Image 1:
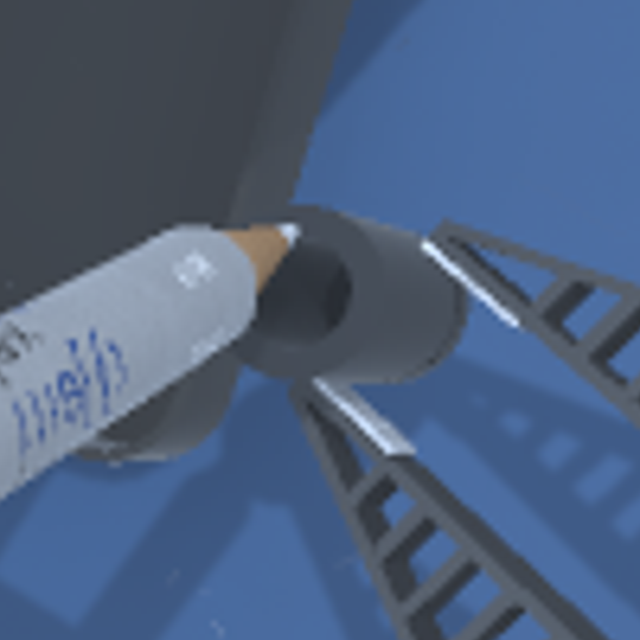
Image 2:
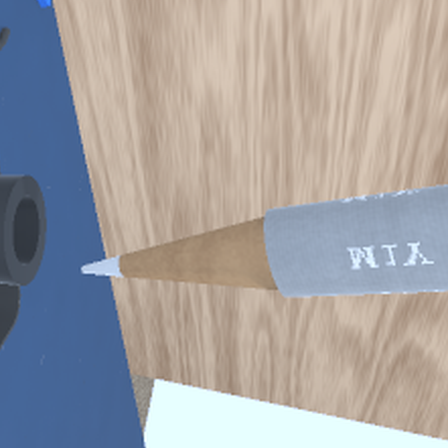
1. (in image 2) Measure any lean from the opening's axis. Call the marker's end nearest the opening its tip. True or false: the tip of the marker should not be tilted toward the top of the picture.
False
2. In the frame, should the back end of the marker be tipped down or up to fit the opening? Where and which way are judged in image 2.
down
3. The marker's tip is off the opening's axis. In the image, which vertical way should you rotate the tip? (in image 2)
Up
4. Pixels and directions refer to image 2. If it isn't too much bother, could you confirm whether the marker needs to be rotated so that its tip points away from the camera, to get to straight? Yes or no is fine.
No
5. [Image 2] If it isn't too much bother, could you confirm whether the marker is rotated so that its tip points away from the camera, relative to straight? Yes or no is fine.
Yes
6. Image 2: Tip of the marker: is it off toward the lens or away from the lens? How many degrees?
Away from the lens, 12°
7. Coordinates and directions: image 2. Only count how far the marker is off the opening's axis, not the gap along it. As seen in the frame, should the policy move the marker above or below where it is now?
Above
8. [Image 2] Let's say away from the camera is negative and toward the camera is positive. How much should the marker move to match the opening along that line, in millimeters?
+3 mm
